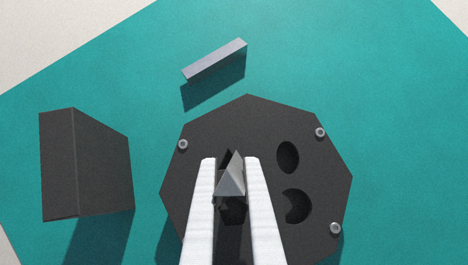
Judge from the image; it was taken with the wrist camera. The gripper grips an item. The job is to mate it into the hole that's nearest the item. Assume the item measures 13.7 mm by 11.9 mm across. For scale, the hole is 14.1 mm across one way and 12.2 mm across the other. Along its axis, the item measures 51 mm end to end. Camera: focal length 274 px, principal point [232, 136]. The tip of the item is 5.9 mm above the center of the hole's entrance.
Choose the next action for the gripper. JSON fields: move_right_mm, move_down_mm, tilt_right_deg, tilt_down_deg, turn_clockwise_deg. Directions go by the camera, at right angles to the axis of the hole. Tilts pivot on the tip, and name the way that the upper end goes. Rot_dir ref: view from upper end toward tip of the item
{"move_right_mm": -4.6, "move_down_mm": -0.9, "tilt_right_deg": 5, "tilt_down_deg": -18, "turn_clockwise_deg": -3}
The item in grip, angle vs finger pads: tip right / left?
Right
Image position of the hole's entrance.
[229, 162]
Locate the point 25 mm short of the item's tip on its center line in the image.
[233, 172]
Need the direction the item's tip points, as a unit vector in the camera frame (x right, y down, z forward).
[0.09, -0.10, 0.99]
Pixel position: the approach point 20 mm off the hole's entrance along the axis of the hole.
[228, 157]
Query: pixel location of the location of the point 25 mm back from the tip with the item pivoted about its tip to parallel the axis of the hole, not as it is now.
[237, 156]
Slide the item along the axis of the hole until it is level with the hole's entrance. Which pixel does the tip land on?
[236, 163]
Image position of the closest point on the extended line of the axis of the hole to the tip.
[229, 161]
